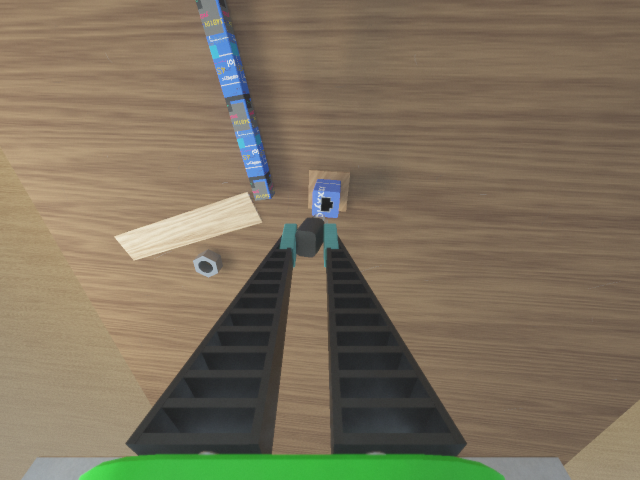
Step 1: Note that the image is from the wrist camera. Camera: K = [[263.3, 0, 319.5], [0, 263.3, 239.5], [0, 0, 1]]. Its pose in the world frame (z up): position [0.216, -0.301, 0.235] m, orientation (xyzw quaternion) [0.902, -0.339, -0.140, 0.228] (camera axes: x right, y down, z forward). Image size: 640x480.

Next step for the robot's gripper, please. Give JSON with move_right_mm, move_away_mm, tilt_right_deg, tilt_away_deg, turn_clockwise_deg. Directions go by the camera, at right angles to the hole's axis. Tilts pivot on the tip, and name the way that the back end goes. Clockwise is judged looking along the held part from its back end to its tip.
{"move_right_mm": 1.3, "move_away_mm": 5.6, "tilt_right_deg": 9, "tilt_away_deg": 4, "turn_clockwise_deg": 3}
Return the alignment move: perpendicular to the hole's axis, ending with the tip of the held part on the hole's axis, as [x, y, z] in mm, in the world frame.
[-3.7, -4.4, 0.0]
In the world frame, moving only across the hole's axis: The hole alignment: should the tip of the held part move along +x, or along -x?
-x
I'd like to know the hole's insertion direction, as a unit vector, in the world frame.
[0.00, 0.00, -1.00]
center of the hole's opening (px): [325, 204]
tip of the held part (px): [320, 222]
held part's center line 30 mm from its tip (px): [308, 240]
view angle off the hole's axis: 23.3°
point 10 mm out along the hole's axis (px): [324, 209]
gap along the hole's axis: 44 mm
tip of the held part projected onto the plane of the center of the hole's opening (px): [325, 198]
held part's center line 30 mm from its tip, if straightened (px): [315, 245]
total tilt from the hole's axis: 9.6°
